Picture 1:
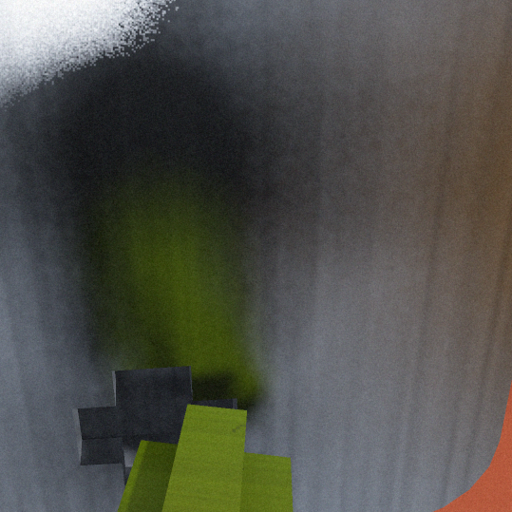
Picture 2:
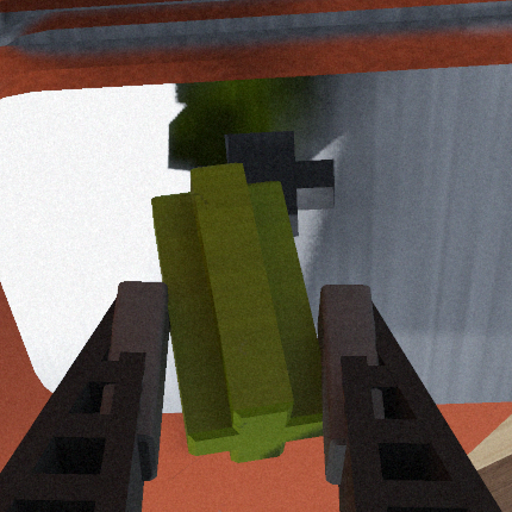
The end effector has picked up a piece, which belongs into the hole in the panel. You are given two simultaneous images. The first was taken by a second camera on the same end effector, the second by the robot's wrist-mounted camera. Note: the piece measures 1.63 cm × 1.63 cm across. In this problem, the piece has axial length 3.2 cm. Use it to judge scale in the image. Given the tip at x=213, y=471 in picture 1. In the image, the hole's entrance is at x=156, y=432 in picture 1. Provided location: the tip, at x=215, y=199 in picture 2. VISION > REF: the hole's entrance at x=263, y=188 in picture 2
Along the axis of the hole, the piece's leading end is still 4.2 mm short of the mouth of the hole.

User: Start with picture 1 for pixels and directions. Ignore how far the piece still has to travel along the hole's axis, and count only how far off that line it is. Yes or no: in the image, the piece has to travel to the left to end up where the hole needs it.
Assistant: Yes
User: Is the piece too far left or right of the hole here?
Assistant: right
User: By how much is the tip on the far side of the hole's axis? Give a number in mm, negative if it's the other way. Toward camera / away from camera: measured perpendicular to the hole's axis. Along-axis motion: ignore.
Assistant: 2.4
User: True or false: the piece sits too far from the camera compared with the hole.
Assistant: True
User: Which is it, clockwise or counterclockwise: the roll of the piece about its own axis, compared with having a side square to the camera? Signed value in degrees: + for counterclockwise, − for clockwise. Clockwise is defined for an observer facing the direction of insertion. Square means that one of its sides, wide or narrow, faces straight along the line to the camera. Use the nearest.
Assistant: 4
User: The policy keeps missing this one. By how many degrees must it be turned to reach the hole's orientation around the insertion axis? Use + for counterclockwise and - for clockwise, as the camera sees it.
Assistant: 5°
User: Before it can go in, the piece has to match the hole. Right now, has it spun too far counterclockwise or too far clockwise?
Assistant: clockwise
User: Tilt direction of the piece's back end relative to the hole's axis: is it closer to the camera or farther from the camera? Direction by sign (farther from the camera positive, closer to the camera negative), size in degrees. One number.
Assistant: -15
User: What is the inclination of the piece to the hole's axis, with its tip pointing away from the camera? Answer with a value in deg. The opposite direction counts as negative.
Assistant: 15
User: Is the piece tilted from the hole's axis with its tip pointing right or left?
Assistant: right
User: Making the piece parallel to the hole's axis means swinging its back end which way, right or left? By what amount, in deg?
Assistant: right, 9 degrees
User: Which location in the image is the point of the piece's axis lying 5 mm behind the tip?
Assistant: x=210, y=496
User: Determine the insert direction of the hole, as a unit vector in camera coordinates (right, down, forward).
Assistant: [0.00, -0.48, 0.88]
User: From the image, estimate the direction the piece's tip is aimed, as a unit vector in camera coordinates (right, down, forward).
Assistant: [0.19, -0.25, 0.95]
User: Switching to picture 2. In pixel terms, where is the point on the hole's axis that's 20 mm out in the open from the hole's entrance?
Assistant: x=264, y=302
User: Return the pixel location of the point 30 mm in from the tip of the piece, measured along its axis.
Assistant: x=258, y=420
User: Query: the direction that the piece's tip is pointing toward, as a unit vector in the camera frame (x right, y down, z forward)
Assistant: [-0.17, -0.86, 0.48]
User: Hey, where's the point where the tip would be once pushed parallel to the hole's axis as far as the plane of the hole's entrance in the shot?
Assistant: x=216, y=177
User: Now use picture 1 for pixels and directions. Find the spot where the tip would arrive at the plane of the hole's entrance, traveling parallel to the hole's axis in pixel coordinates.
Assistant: x=209, y=444
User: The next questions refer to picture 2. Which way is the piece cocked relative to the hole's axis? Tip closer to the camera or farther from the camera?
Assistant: closer
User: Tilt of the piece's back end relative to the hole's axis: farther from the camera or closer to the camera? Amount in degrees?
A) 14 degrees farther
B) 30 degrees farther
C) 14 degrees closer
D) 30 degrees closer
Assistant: A
